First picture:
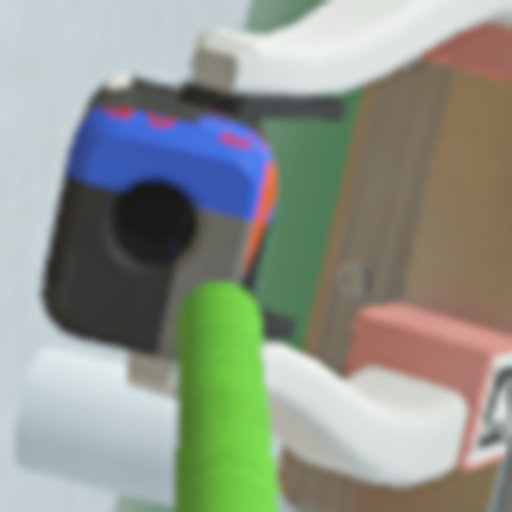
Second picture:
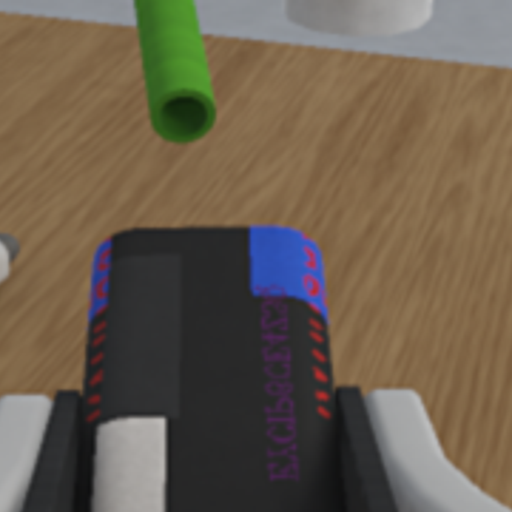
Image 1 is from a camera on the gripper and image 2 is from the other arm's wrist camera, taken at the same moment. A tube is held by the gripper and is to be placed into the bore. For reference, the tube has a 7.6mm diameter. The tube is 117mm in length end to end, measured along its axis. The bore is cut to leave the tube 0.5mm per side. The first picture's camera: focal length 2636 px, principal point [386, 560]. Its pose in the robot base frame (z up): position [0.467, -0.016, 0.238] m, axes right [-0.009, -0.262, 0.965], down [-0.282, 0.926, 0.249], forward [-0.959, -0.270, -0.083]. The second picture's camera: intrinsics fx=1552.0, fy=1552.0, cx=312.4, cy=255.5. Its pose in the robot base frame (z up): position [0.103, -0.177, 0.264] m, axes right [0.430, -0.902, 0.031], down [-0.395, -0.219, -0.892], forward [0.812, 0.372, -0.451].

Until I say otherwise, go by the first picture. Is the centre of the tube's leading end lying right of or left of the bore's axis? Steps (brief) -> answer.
Tip at [218, 323], bore at [154, 223]
Gap along the axis ≈ 23.0 mm
Pushed straight in, it lands at [216, 283]
Its miss has a component of 61.1 px right
Scale that way ≈ 10.24 px/mm
Offset = 61.1 / 10.24 = 6.0 mm
So: right
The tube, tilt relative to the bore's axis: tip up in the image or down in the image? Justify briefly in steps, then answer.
Tip at [218, 323]
30 mm back along its center line: [223, 428]
If it were straight, that would be at [221, 388]
The difference has a component of 40.4 px down in the image
At about 12.53 px/mm, that's 40.4 / 12.53 = 3.2 mm
Its back end leans asin(3.2 / 30) = 6° that way, so its tip points up in the image
So: up
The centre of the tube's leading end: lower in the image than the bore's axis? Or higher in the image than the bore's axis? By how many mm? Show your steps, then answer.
Tip at [218, 323], bore at [154, 223]
Gap along the axis ≈ 23.0 mm
Pushed straight in, it lands at [216, 283]
Its miss has a component of 60.8 px down in the image
Scale that way ≈ 10.28 px/mm
Offset = 60.8 / 10.28 = 5.9 mm
So: lower, 5.9 mm
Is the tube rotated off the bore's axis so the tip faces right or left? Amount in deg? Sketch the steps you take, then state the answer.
Tip at [218, 323]
30 mm back along its center line: [223, 428]
If it were straight, that would be at [221, 388]
The difference has a component of 1.3 px right
At about 12.67 px/mm, that's 1.3 / 12.67 = 0.1 mm
Its back end leans asin(0.1 / 30) = 0° that way
So: 0 deg
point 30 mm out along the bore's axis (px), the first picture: [148, 269]
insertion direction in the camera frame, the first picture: [-0.07, -0.25, 0.96]
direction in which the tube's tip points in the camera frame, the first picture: [-0.07, -0.36, 0.93]
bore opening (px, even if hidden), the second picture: [224, 296]
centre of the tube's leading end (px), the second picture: [183, 116]
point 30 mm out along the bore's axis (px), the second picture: [221, 133]
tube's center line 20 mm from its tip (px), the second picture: [167, 22]
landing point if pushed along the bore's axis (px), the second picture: [181, 242]
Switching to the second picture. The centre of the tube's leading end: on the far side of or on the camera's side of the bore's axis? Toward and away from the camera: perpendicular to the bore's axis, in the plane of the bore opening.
camera's side
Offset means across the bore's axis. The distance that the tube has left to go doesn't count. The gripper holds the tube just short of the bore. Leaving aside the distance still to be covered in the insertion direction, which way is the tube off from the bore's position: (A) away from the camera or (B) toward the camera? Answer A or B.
B
